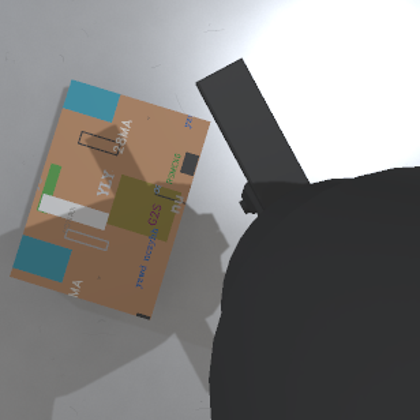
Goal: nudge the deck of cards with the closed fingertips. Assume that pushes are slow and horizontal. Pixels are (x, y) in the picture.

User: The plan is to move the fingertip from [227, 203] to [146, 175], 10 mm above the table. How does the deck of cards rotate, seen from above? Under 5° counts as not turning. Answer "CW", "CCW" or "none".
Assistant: CCW
